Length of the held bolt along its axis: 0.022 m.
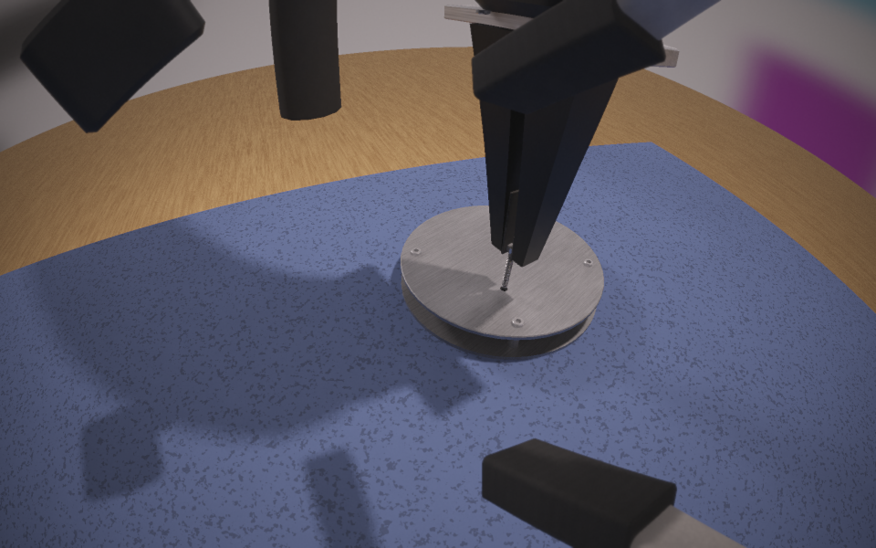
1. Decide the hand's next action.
Swing the held bolt's tail end 3° to the left and 3° nearer to the camera, pivoting on its lower end. Shift the held bolt 2.1 mm further from the camera. Then guide it straight in.
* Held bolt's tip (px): (504, 286)
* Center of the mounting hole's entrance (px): (503, 288)
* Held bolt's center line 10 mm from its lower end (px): (508, 268)
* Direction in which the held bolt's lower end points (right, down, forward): [-0.08, 0.78, 0.61]
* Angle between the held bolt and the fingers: 4°
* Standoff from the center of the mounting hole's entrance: 3.4 mm
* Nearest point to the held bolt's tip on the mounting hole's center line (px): (504, 283)
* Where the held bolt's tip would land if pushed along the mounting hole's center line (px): (503, 291)
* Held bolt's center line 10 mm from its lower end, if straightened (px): (507, 269)
